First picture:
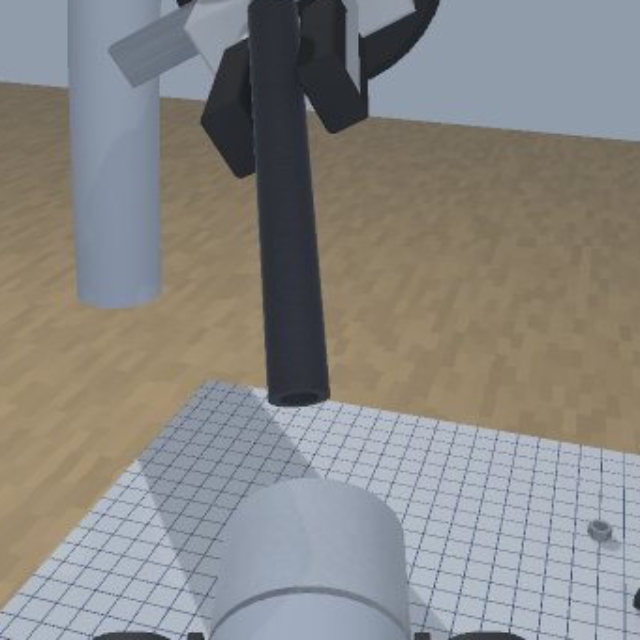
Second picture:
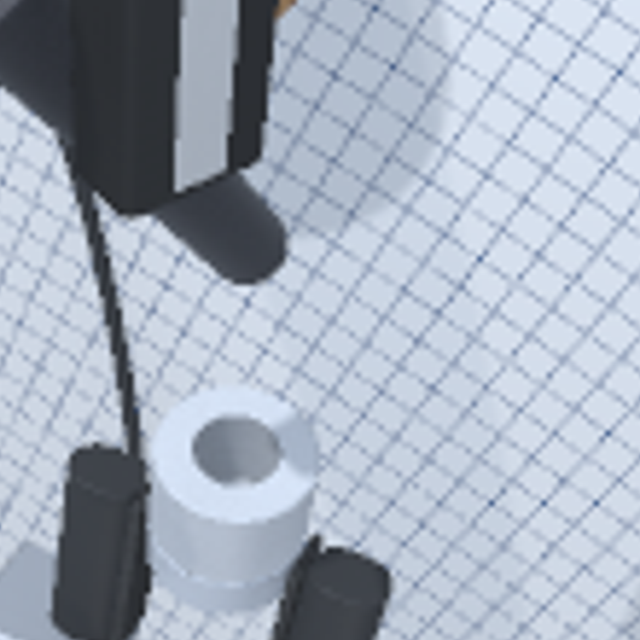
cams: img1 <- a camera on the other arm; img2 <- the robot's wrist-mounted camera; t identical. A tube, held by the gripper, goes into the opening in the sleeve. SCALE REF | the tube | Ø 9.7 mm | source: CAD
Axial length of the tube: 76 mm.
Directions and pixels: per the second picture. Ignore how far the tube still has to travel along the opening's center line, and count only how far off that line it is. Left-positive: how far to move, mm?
-1 mm
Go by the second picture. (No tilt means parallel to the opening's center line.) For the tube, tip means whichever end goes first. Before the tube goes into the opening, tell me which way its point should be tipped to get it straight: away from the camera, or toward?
Toward
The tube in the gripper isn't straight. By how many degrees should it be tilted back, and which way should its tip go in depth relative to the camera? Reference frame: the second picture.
30°, tip toward the camera
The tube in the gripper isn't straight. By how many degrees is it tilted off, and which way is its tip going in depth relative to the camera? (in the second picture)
30°, tip away from the camera
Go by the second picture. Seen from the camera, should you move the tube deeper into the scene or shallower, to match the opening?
Shallower
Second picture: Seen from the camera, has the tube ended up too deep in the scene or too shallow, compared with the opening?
Too deep
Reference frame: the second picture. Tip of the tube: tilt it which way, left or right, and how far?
16° to the left
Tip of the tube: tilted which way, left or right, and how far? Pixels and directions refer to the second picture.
16° to the right
